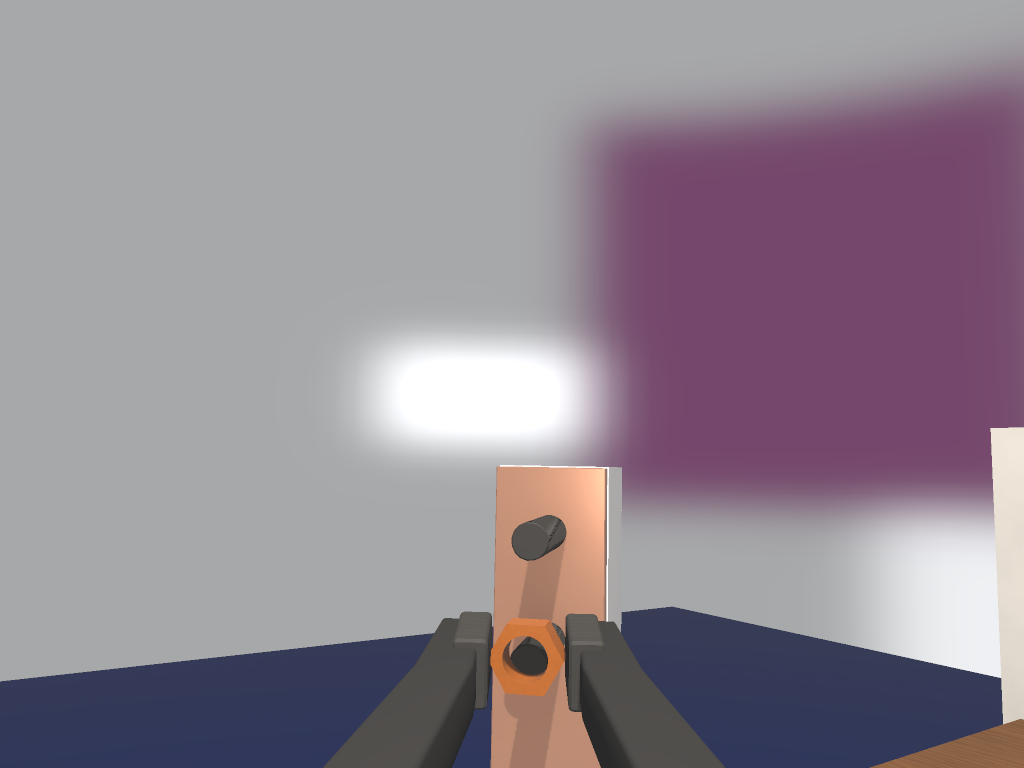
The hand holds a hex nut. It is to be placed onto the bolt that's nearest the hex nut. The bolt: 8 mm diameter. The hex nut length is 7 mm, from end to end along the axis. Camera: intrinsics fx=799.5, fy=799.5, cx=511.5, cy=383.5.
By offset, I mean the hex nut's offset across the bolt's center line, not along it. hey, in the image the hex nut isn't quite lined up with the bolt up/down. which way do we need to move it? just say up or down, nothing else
down
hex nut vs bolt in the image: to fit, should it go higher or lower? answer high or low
low
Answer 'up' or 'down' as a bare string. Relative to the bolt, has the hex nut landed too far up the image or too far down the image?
up
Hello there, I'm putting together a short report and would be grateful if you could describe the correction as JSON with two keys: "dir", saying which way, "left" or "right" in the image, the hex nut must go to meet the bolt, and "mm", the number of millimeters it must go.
{"dir": "left", "mm": 1.0}
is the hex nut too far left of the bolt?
no
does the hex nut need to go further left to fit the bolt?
yes
